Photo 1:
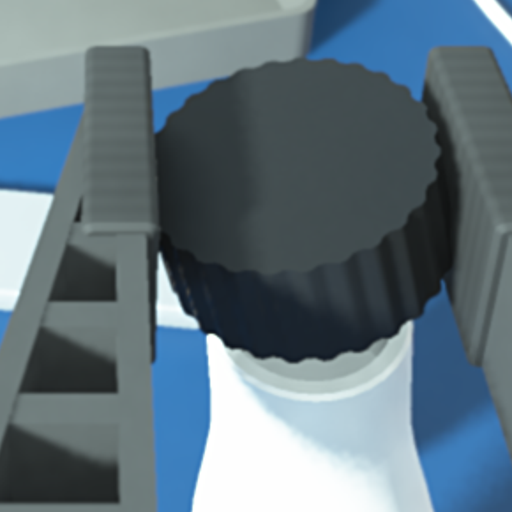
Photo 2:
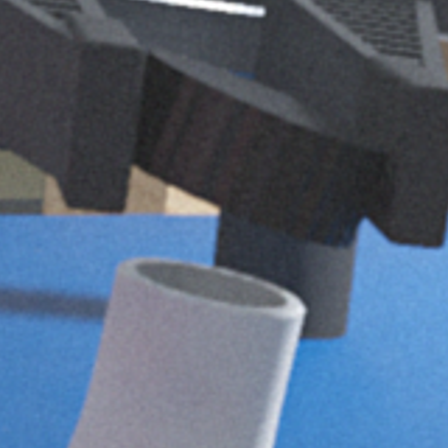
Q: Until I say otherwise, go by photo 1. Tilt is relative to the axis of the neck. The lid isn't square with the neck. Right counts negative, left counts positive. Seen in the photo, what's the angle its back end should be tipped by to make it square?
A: -9.2°
